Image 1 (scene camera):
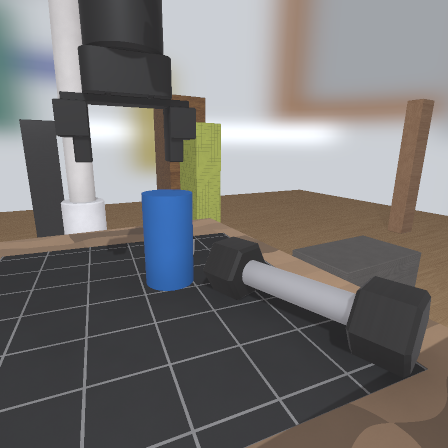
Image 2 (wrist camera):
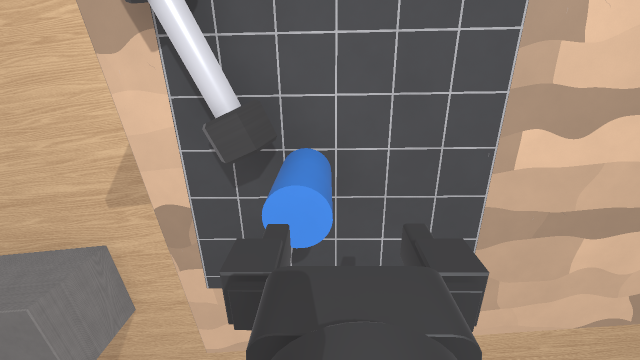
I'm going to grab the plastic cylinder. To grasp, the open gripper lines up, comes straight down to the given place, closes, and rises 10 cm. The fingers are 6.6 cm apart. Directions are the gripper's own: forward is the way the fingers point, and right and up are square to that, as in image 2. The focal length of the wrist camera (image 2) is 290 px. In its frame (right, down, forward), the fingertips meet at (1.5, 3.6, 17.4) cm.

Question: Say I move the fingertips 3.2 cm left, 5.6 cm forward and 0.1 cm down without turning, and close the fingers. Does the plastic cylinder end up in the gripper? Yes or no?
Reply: Yes

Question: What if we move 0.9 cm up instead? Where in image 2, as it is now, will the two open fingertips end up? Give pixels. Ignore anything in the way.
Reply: (289, 226) and (402, 226)

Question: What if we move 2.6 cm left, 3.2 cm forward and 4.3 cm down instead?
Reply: (265, 265) and (352, 266)

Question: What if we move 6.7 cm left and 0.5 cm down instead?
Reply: (182, 246) and (289, 246)

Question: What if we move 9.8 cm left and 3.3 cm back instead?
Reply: (88, 277) and (218, 277)

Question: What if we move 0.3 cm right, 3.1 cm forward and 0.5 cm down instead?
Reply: (300, 221) and (394, 221)

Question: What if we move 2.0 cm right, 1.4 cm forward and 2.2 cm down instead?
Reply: (325, 256) and (424, 256)

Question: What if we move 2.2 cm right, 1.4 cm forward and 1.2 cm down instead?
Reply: (326, 244) and (427, 244)

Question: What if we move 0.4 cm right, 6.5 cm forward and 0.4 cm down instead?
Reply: (305, 200) and (386, 199)
